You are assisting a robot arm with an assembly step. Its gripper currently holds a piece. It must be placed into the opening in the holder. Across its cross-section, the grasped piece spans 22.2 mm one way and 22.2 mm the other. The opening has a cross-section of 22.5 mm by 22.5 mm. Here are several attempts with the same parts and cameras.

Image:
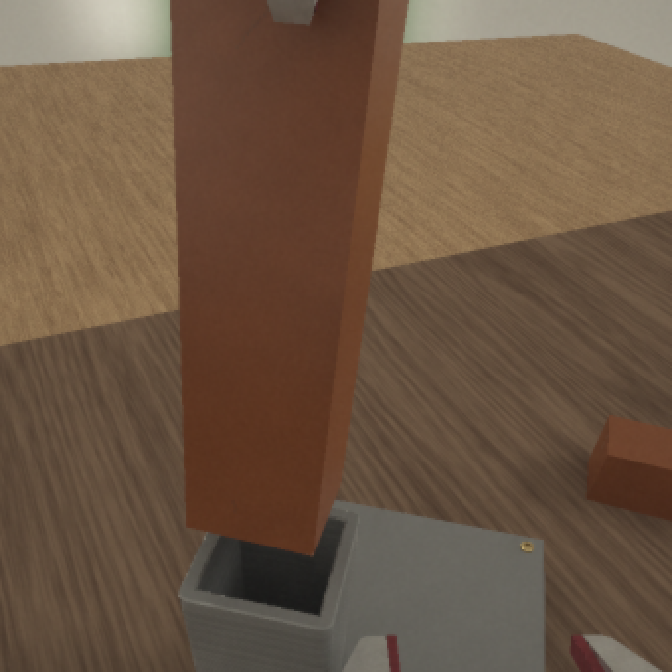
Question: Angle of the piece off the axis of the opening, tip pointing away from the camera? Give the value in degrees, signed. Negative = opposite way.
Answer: -10
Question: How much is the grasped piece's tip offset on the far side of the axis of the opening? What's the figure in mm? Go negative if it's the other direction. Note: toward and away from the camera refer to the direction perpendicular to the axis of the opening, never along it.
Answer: 4

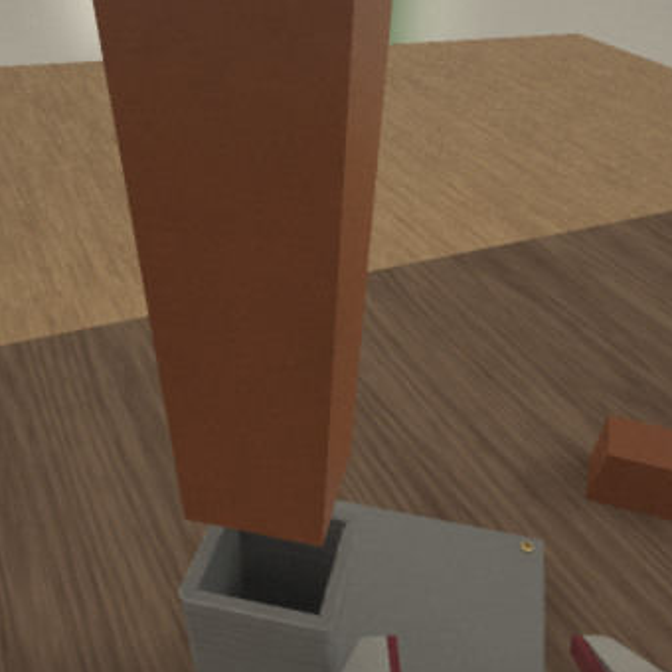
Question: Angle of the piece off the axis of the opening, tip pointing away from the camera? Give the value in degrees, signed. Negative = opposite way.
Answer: 0
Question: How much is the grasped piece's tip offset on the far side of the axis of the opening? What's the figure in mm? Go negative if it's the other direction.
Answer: 0

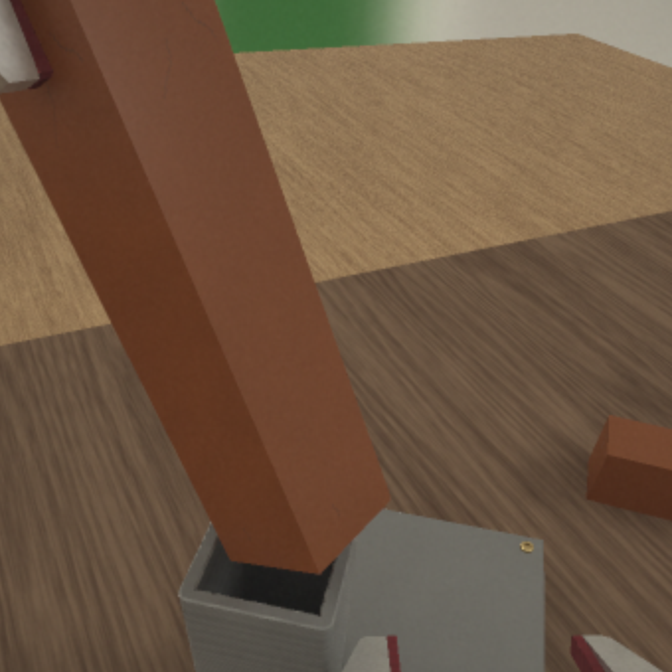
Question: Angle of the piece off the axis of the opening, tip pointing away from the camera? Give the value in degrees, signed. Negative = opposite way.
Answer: -22
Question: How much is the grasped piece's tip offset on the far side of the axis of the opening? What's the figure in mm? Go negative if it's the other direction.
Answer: 0
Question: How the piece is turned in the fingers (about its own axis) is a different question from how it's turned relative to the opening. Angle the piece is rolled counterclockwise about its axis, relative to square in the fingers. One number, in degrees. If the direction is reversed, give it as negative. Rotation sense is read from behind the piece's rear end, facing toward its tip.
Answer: -1

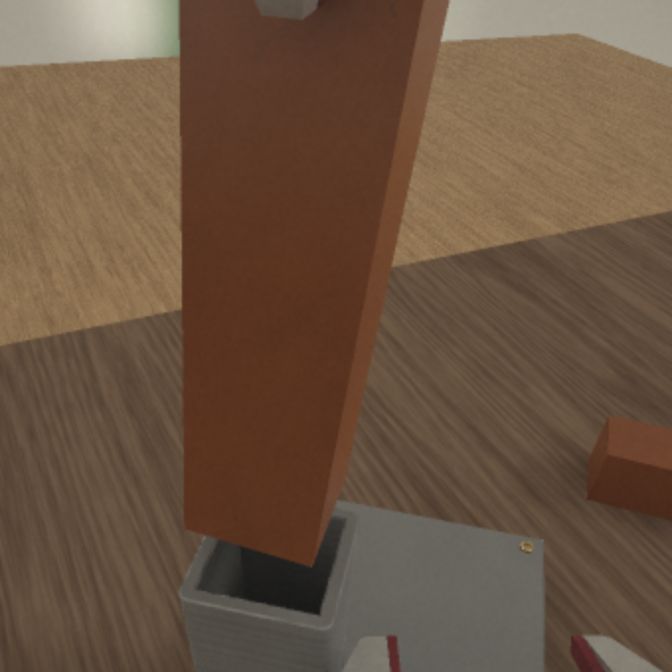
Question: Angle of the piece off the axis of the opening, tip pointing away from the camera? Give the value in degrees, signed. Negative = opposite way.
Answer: -3
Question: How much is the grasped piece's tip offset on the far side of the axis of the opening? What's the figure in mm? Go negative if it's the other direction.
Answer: 2

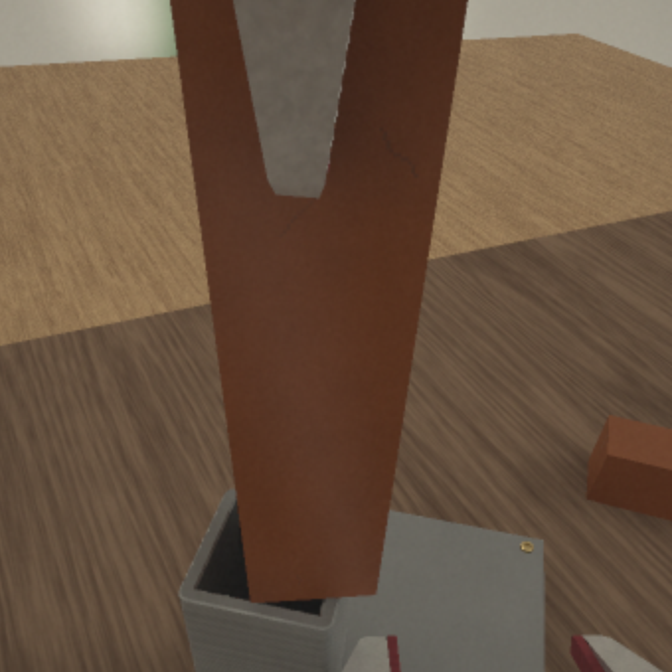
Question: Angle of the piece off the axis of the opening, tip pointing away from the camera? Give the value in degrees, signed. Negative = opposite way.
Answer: 4
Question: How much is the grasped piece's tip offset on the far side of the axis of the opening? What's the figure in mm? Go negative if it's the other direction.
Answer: 0
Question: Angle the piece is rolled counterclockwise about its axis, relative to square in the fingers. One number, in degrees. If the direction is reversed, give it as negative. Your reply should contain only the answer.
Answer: 9

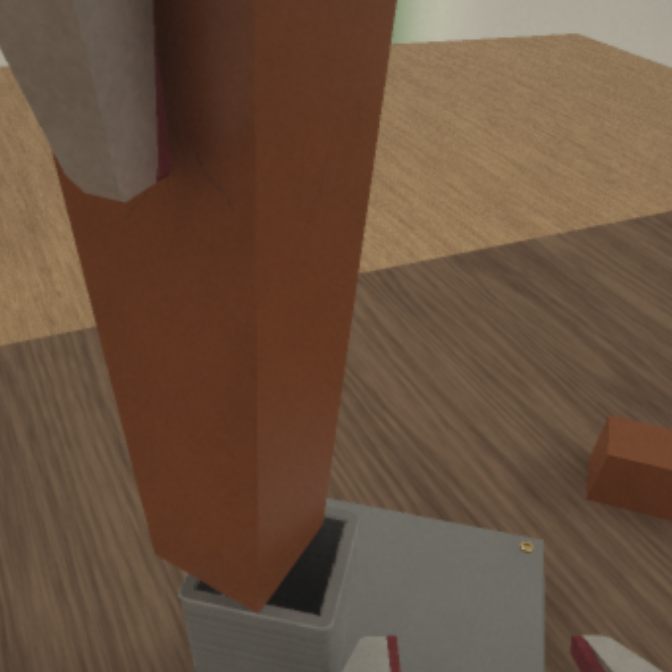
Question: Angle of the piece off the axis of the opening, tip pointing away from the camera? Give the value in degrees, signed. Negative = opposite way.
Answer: 8
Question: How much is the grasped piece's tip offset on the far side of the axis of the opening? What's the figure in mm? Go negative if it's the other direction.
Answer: 2
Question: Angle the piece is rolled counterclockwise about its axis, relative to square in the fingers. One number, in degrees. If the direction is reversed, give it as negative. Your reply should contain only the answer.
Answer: -8
